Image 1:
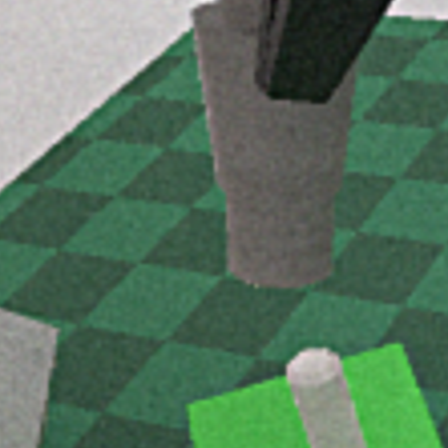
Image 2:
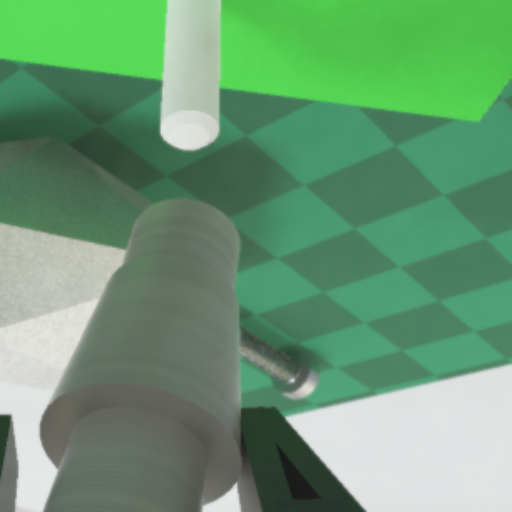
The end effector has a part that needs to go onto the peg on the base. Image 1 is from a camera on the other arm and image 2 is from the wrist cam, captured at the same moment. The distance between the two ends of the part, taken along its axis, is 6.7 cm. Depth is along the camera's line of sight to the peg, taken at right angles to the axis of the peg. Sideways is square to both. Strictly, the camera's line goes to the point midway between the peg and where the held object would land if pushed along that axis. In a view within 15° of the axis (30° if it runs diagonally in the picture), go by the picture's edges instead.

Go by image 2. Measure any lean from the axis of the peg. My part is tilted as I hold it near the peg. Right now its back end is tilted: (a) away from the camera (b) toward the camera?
b

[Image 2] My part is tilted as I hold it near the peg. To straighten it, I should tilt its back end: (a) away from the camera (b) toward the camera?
a

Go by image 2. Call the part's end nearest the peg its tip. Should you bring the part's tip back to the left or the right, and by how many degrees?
The left, 7°

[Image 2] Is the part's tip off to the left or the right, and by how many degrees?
The right, 7°
